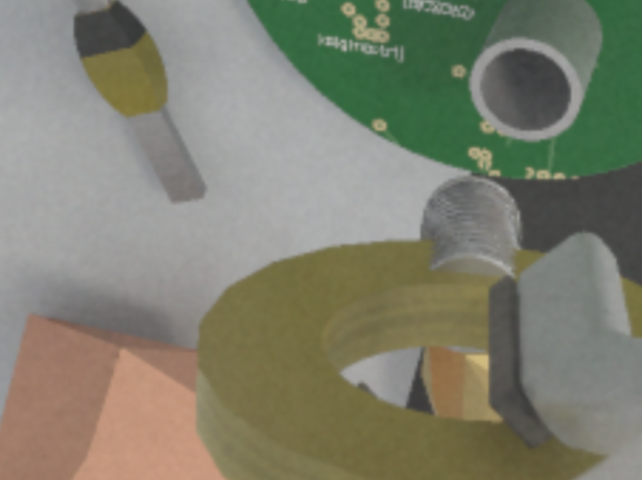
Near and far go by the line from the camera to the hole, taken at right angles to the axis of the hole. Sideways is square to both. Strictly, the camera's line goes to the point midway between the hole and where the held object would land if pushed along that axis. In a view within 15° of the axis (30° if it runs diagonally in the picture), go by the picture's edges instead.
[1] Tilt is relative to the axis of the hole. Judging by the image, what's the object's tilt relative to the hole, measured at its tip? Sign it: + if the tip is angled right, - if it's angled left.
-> -8°
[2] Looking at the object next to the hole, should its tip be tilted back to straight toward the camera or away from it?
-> Its tip should be tilted back toward the camera.
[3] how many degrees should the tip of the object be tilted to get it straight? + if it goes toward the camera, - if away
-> +16°
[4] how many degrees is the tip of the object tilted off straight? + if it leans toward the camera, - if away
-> -16°
